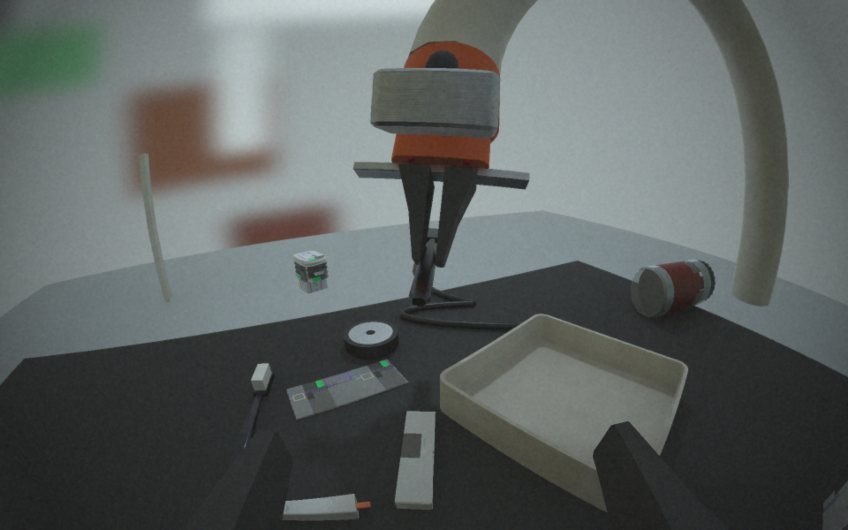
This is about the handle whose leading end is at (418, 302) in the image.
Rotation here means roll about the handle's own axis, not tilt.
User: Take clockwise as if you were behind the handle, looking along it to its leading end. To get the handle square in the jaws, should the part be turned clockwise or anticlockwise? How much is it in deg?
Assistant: 0.0°

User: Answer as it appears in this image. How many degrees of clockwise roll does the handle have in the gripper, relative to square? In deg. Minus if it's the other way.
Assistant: 0.0
